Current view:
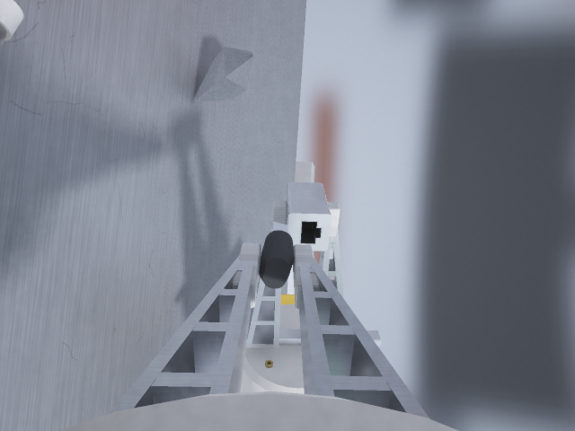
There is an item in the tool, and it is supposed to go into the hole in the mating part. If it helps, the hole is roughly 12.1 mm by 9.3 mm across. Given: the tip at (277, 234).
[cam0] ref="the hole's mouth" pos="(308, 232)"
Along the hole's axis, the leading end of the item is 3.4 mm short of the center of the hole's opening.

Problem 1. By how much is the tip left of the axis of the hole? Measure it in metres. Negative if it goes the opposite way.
0.015
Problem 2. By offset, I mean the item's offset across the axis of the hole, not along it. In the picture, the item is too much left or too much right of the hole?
Too much left
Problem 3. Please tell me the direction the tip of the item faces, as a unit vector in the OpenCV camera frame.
[-0.01, -0.34, 0.94]
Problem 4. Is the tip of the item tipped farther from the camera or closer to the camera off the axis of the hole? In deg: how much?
9° farther
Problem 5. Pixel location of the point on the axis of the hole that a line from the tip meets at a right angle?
(309, 236)
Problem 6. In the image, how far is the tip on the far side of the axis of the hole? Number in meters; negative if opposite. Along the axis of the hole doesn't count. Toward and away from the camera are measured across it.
-0.002
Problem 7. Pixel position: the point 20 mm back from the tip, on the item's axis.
(276, 253)
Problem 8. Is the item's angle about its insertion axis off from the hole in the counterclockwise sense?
No.
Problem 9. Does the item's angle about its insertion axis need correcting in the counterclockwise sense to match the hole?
Yes.
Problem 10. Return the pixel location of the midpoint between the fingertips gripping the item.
(276, 253)
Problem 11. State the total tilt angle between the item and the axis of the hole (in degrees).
9
